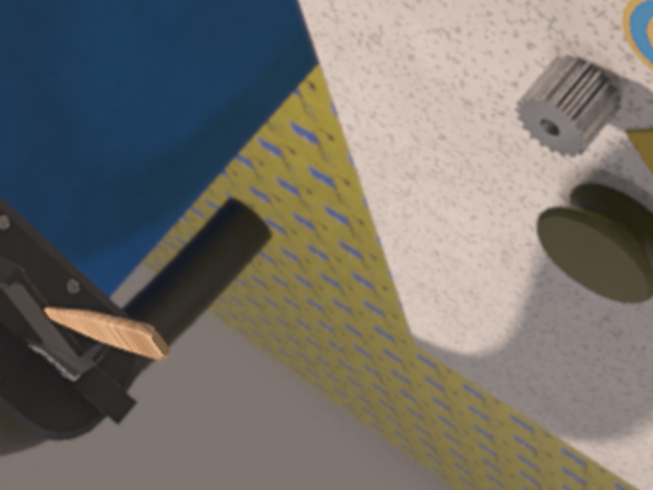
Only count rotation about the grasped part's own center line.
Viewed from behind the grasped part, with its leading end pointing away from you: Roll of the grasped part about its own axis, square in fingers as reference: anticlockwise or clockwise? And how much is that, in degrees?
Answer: anticlockwise, 10.6°
